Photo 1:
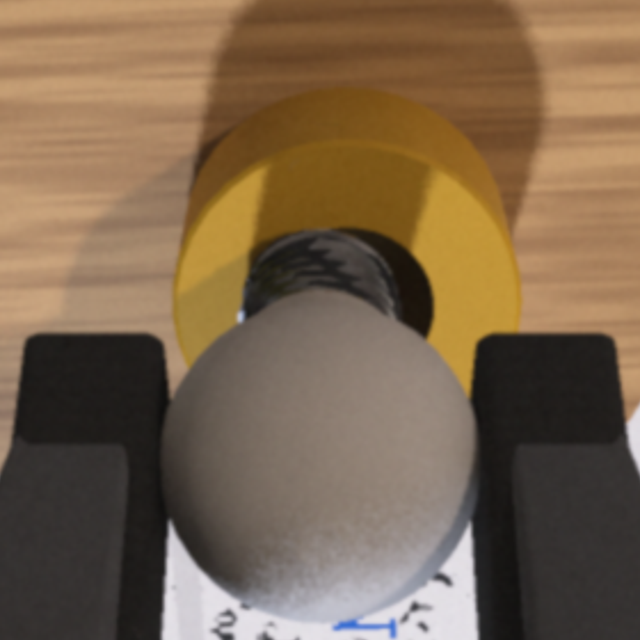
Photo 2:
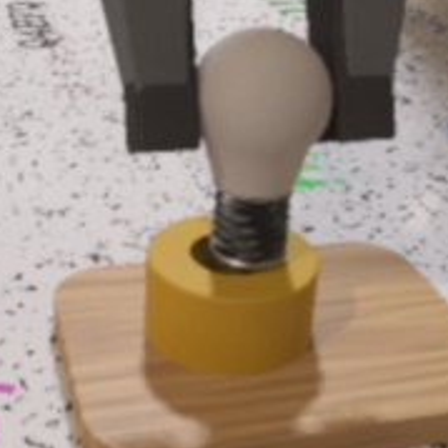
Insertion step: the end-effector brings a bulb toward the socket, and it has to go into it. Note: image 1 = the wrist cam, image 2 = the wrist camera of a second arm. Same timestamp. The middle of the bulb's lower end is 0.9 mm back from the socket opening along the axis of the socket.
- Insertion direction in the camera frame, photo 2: [-0.03, 0.91, 0.41]
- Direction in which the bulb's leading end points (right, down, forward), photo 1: [0.00, -0.49, 0.87]
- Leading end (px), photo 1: (320, 299)
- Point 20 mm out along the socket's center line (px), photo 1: (351, 435)
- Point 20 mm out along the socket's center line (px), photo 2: (241, 132)
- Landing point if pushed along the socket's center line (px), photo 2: (247, 255)
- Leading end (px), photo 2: (247, 250)
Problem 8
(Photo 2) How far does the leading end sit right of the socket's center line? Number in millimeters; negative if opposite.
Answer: 2
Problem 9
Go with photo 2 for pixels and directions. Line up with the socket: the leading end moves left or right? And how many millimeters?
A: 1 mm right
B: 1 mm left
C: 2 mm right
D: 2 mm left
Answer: D
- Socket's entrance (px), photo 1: (346, 309)
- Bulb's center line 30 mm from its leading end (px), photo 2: (262, 62)
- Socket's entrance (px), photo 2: (232, 252)
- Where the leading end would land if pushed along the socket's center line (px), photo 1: (320, 294)
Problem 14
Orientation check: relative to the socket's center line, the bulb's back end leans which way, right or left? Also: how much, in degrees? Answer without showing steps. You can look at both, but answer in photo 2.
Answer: 0.0 degrees
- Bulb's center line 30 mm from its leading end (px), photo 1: (320, 504)
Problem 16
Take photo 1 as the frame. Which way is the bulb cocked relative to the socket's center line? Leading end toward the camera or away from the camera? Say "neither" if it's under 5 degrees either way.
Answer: neither
